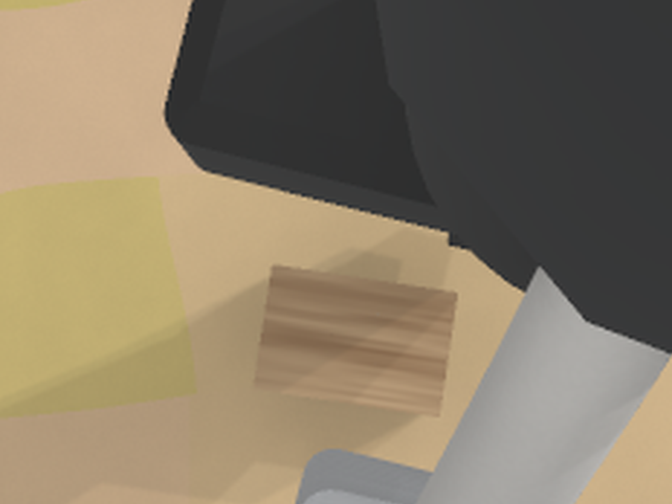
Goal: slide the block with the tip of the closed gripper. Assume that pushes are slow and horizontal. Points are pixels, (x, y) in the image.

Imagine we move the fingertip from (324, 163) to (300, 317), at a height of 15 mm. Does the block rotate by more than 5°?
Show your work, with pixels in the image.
In the image, it goes mostly down.
The center of mass is at (354, 340).
The push's line passes left of the center of mass.
Pushing down, left of the center of mass, turns it counterclockwise.
Answer: Yes
